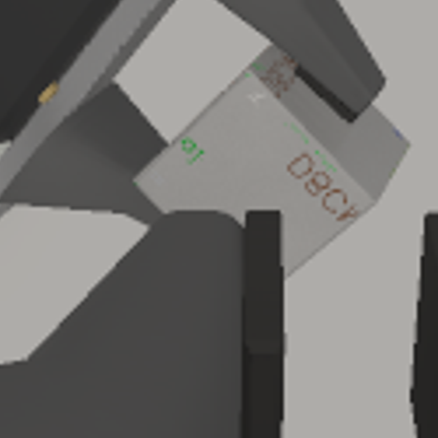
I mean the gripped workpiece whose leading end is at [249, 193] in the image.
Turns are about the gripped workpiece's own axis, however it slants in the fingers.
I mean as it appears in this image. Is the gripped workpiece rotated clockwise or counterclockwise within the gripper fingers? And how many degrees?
Clockwise, 5°

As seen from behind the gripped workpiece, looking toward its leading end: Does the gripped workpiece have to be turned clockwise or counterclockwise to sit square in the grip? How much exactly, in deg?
Clockwise, 5°

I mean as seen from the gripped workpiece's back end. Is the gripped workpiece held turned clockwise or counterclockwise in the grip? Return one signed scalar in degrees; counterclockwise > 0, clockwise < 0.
5

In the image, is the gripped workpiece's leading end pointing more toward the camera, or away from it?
Toward
